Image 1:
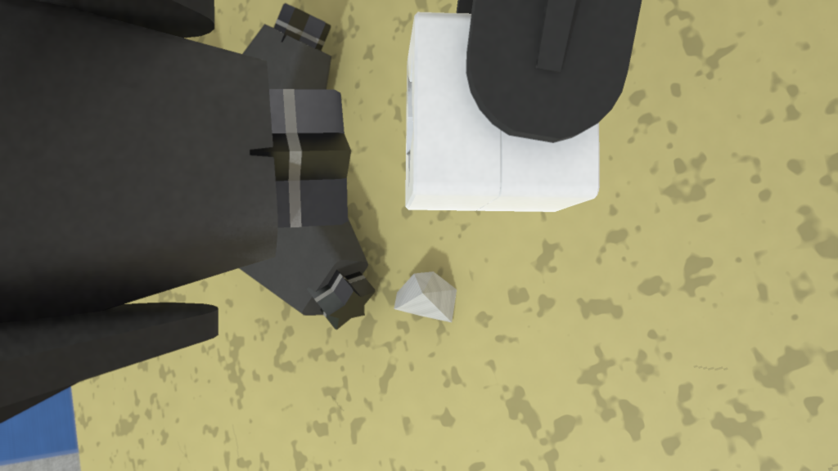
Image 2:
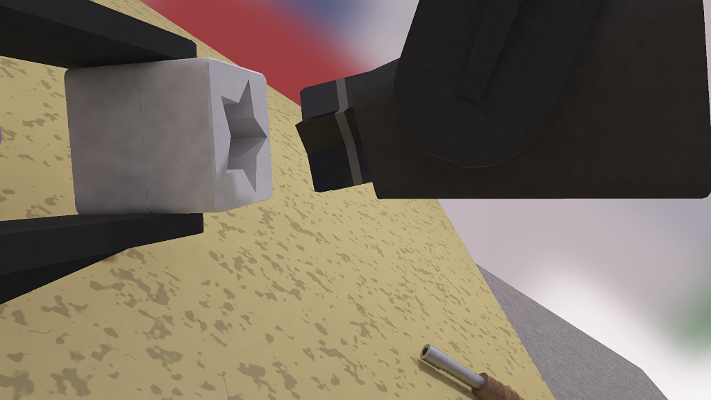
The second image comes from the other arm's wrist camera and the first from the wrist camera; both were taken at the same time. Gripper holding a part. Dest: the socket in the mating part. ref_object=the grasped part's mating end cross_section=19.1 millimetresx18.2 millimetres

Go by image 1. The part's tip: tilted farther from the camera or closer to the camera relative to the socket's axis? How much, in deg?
11 deg farther
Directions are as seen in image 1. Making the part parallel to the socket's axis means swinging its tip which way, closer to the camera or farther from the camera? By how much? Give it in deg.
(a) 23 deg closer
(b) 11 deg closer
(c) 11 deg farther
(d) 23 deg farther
b
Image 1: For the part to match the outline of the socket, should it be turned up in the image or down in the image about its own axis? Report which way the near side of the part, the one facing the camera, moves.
Down
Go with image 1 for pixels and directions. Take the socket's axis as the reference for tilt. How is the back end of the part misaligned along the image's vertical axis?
Tilted down
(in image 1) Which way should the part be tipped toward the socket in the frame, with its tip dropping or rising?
dropping
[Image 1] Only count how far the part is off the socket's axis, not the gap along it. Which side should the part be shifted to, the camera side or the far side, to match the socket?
The camera side, 1 mm.
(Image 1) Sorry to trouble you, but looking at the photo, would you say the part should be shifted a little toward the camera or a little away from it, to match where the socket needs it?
toward
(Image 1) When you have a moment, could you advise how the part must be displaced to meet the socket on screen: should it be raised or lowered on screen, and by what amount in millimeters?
Raised, 6 mm
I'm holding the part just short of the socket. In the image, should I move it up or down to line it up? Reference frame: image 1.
up
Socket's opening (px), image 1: (409, 120)
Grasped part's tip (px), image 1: (341, 159)
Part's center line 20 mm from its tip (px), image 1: (197, 163)
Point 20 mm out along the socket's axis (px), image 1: (269, 117)
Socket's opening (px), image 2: (245, 136)
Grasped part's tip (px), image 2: (311, 146)
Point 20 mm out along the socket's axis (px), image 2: (363, 129)
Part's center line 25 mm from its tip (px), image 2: (456, 112)
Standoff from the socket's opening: 10 mm
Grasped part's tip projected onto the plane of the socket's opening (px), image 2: (258, 149)
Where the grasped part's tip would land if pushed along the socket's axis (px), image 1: (408, 160)
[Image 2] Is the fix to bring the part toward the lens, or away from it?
Toward the lens, 5 mm.
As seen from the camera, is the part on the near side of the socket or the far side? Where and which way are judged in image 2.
far
